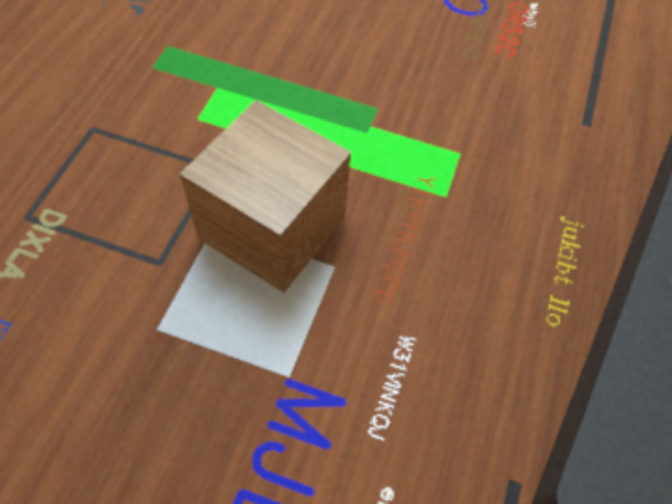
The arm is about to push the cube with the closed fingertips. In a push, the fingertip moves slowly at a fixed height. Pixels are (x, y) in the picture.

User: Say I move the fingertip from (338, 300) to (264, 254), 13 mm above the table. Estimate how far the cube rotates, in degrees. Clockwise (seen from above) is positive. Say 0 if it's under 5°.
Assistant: 29
